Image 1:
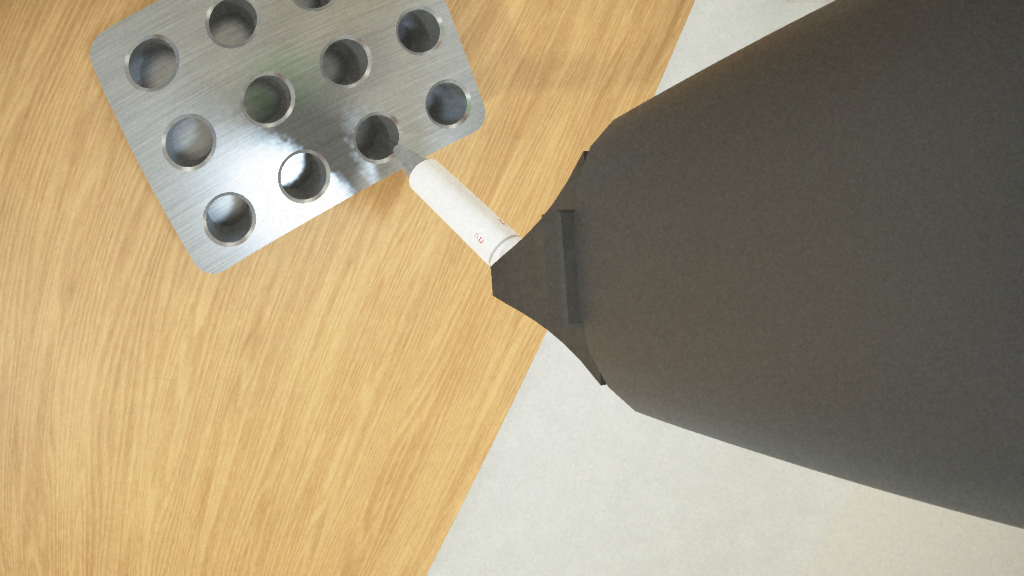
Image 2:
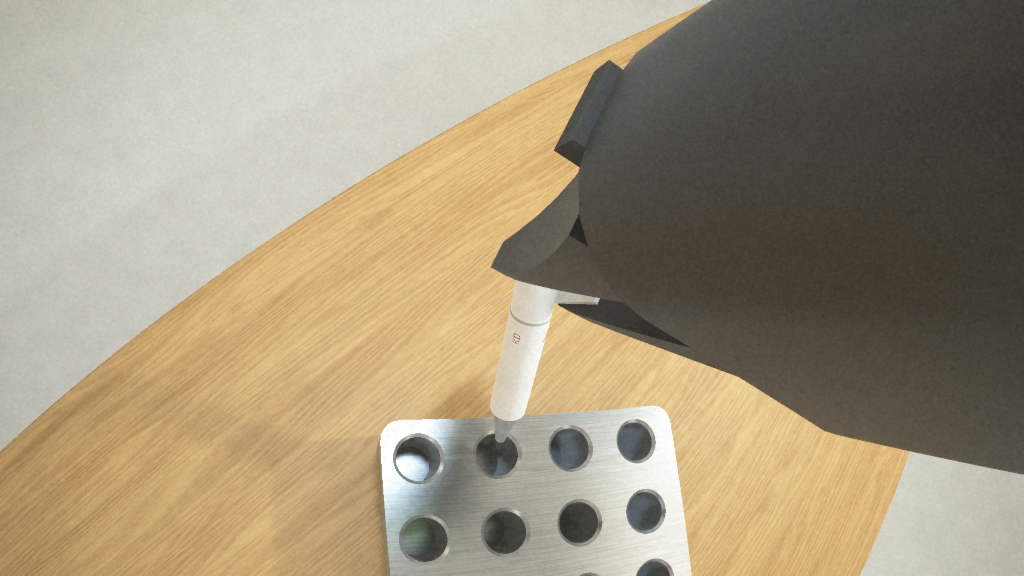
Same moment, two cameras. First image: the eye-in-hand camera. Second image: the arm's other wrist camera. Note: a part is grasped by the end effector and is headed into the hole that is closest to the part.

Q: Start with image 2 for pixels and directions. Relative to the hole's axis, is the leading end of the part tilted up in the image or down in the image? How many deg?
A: down, 28°

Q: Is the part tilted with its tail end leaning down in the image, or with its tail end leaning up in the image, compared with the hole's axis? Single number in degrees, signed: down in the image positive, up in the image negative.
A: -28

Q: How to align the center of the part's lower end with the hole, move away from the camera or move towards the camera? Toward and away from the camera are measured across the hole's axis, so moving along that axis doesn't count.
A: away
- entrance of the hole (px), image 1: (378, 137)
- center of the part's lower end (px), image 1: (388, 141)
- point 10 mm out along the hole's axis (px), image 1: (384, 138)
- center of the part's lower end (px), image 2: (497, 448)
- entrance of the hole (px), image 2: (497, 454)
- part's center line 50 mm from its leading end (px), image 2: (513, 383)
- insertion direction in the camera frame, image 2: [-0.28, 0.40, 0.87]
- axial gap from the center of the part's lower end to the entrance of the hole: 8.1 mm
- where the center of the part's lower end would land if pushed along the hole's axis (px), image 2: (493, 449)
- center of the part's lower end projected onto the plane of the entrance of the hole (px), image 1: (384, 140)

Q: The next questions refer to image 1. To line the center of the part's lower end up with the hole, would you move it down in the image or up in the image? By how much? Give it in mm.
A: up, 0.9 mm
